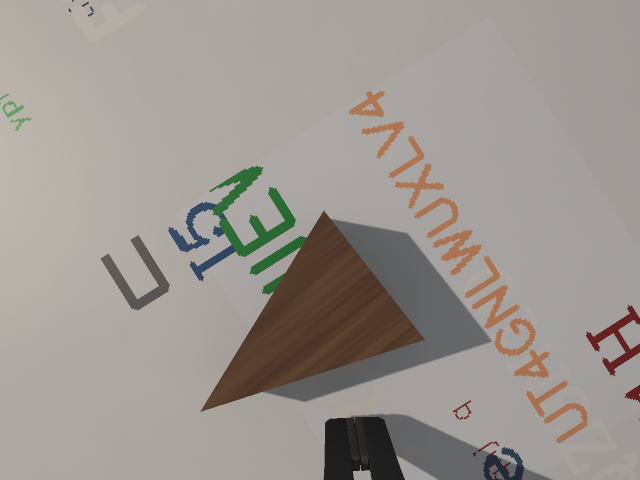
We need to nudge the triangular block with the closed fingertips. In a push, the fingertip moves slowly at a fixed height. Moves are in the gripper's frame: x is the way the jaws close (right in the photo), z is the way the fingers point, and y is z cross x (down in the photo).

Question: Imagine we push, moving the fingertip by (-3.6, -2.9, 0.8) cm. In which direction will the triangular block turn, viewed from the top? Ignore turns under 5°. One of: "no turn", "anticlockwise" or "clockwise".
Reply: clockwise

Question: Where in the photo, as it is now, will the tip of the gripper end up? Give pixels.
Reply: (220, 318)

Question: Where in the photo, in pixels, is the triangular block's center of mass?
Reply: (316, 313)
